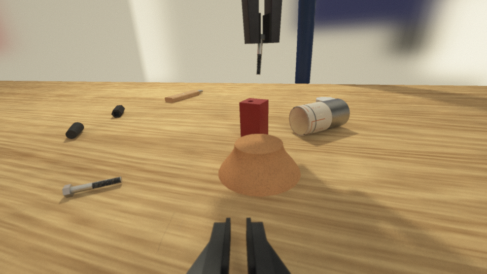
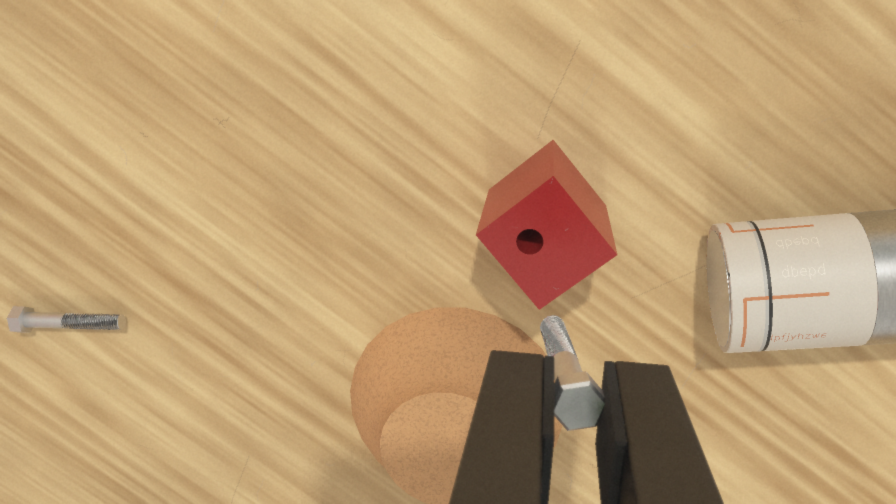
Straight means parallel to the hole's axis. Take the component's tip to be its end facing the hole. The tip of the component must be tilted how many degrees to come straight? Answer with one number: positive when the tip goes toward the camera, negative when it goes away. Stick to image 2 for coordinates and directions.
+5°

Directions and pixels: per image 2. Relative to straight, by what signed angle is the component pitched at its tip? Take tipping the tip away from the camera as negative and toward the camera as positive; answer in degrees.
-5°

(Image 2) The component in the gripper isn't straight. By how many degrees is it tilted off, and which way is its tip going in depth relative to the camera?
5°, tip away from the camera

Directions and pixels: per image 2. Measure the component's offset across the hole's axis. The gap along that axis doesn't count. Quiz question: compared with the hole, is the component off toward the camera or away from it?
Away from it

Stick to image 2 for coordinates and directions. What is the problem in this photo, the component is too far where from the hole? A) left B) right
B

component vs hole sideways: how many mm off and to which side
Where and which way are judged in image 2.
5.4 mm, right

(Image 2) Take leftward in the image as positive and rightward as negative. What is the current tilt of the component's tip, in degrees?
6°

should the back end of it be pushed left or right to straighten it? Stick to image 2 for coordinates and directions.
left

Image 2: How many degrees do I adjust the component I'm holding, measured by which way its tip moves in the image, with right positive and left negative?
6°
